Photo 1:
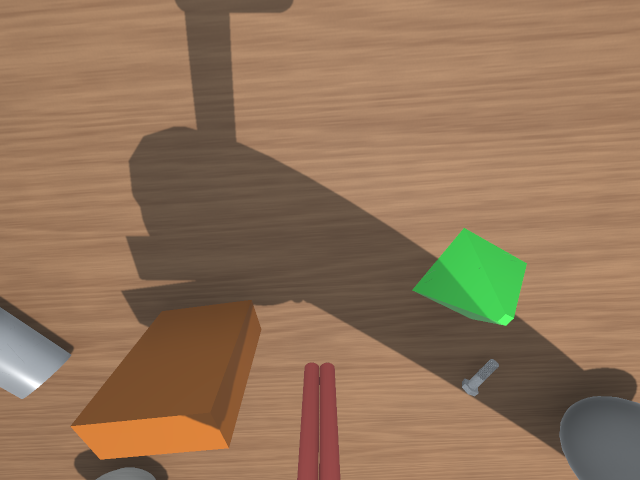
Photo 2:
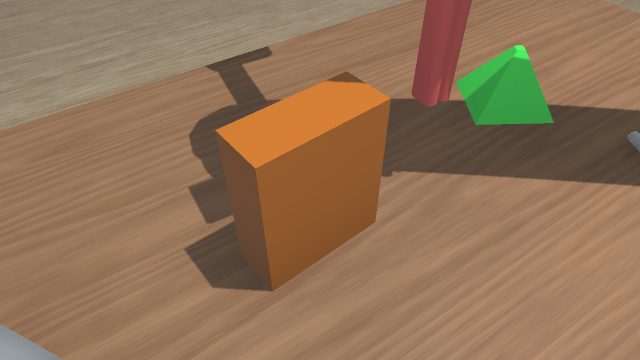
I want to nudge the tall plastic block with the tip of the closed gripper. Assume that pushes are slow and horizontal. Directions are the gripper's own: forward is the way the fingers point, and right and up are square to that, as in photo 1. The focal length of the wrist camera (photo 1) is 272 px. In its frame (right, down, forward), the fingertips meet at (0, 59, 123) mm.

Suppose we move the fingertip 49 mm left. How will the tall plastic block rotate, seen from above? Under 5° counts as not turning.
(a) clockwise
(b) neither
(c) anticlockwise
c
